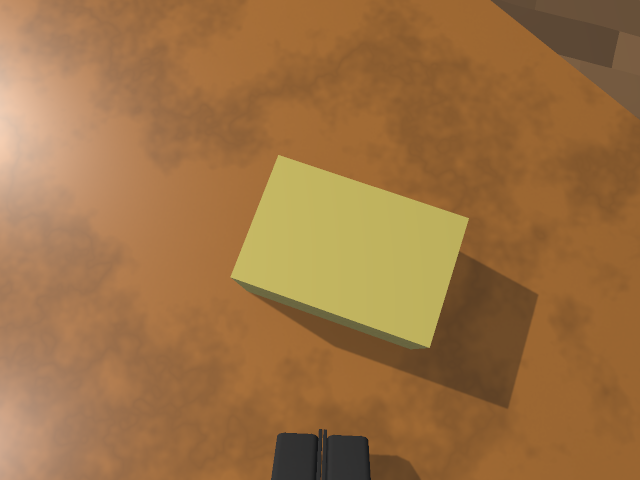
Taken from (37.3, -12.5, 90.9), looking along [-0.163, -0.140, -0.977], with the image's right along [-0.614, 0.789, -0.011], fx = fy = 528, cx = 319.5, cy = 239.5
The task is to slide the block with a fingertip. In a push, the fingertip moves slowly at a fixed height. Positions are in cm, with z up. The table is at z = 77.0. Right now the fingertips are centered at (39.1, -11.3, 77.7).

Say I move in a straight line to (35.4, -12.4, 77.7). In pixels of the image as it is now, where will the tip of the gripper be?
(376, 293)

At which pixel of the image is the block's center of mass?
(348, 258)

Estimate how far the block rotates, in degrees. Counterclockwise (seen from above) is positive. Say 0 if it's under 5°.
25
